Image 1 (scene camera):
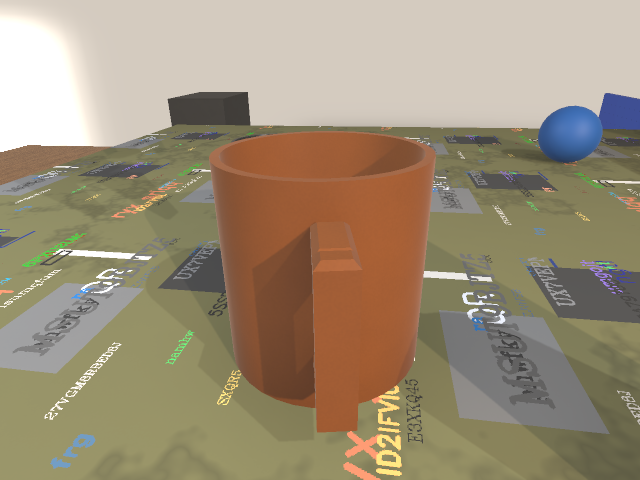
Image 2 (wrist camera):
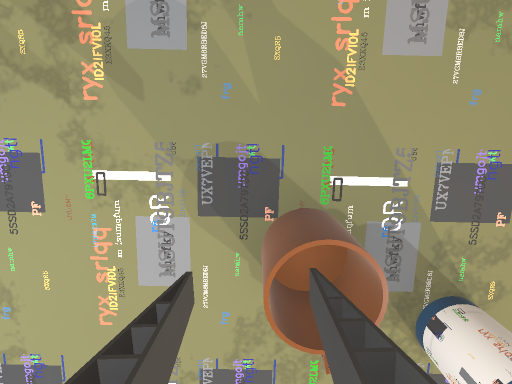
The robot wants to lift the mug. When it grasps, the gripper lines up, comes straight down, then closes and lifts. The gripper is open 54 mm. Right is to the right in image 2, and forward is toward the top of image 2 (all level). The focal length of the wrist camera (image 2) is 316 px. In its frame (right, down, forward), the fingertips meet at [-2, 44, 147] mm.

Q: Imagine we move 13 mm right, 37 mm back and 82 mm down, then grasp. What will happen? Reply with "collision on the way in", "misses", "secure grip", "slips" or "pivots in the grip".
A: secure grip
